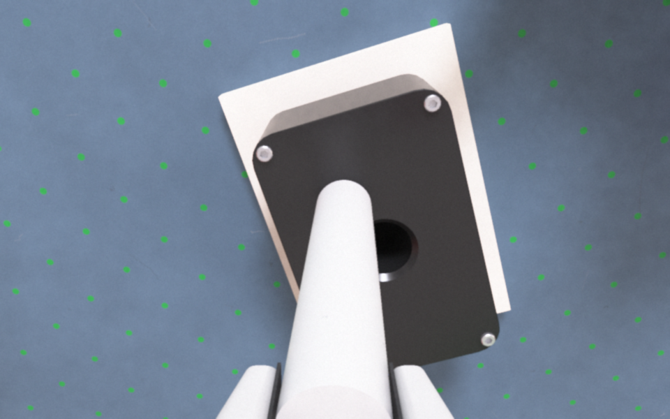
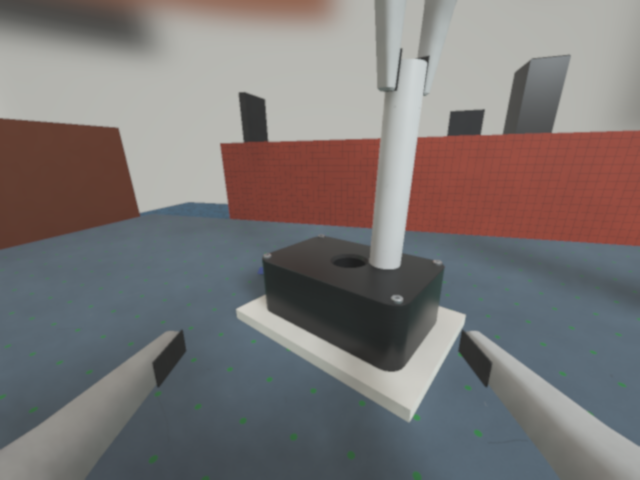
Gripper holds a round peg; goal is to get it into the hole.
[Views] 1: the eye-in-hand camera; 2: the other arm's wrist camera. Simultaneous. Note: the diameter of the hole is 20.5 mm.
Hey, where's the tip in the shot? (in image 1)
(343, 206)

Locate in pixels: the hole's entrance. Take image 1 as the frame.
(383, 250)

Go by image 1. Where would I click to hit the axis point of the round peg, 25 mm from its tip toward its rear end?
(342, 234)

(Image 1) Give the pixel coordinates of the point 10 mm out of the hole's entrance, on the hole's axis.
(386, 263)

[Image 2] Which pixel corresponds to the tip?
(384, 263)

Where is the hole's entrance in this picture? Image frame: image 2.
(349, 260)

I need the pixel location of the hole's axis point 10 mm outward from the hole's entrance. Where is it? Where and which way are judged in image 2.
(349, 245)

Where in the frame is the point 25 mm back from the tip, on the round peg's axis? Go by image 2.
(389, 223)

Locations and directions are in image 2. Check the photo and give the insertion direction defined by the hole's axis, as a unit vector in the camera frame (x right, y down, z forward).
[0.02, 0.94, 0.34]

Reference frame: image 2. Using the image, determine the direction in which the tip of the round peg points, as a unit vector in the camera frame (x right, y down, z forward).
[-0.02, 0.94, 0.34]

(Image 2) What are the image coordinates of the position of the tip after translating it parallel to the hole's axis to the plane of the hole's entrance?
(384, 263)

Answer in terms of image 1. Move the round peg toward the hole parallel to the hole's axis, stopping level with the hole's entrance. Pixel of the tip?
(343, 205)

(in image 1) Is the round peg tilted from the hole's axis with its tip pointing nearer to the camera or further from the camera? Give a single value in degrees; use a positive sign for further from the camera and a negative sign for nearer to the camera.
2

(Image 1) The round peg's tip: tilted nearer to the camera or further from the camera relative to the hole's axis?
Further

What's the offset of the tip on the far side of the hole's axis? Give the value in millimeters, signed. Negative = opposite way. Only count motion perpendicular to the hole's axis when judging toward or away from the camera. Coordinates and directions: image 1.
-18.8

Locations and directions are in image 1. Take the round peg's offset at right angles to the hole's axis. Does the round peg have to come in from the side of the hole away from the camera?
No

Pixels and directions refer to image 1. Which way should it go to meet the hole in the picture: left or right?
Right
